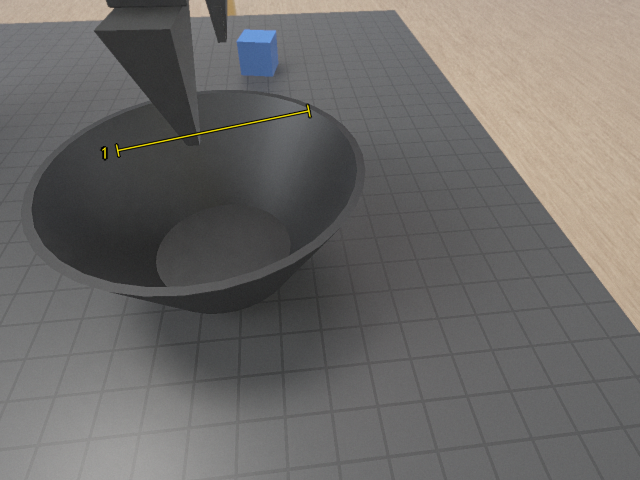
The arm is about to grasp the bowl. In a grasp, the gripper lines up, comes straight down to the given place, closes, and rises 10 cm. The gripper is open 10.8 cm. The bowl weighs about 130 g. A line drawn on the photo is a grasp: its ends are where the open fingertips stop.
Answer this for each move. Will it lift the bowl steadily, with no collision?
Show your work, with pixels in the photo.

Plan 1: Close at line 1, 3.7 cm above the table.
Open fingertips: [117, 150] and [308, 110]
Way in: a finger hits the bowl at [102, 121].
Answer: No.
